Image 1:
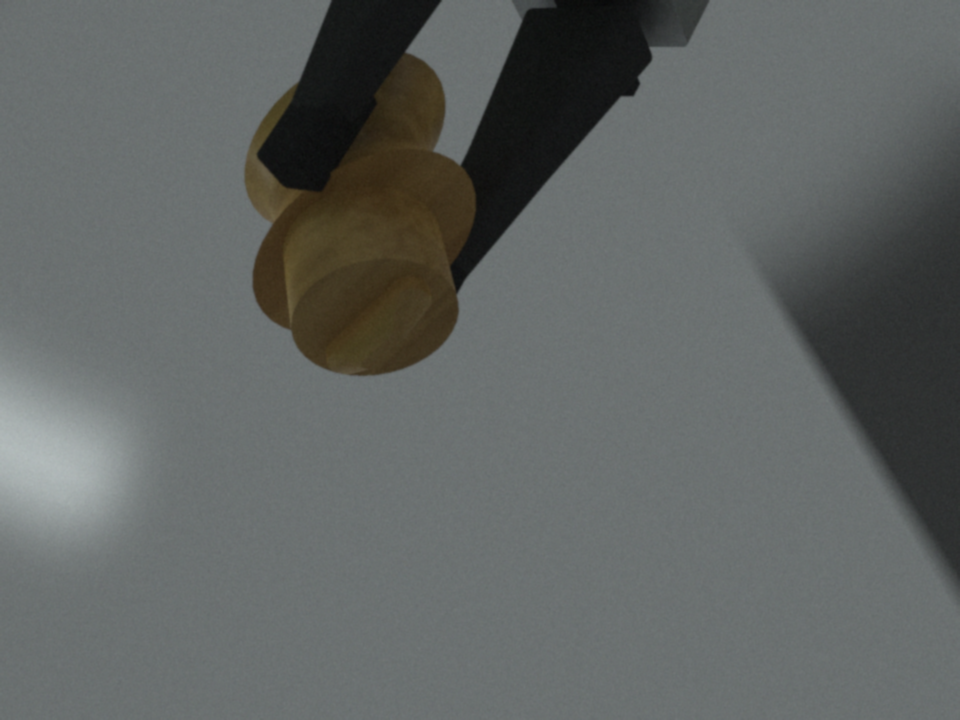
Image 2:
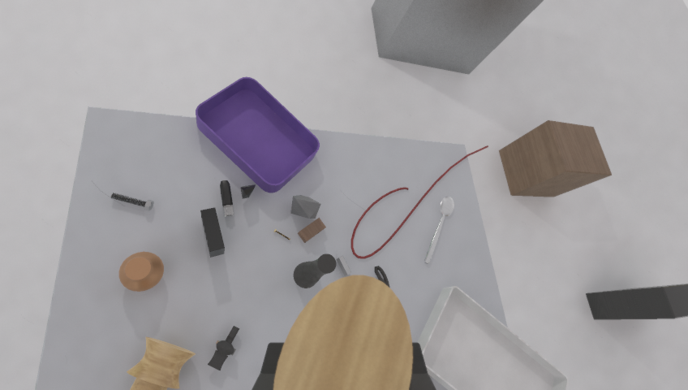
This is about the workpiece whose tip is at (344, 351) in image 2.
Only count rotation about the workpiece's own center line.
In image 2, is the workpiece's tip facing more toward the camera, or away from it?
Away

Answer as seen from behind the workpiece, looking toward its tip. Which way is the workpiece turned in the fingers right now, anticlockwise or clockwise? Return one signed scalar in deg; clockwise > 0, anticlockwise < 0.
20
